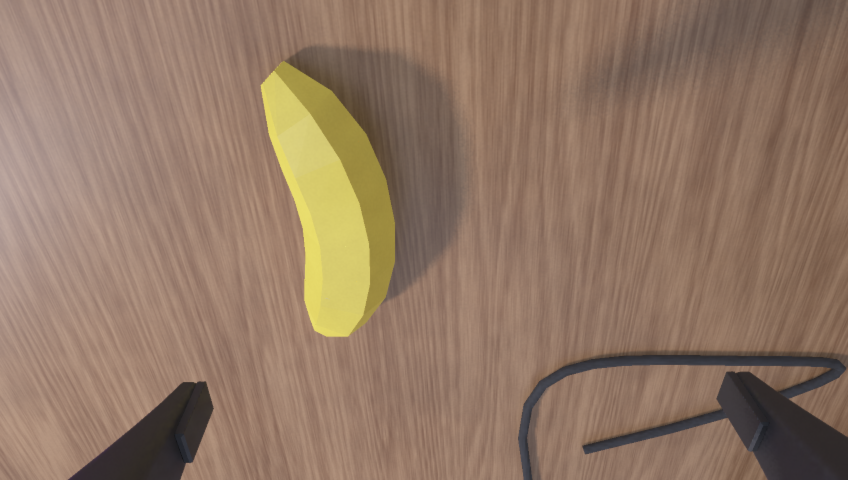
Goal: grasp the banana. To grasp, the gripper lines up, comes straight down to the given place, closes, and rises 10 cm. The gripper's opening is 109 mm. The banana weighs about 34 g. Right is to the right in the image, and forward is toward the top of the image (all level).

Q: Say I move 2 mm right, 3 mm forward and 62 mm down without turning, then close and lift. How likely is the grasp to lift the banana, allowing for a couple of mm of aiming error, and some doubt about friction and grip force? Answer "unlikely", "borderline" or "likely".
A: borderline
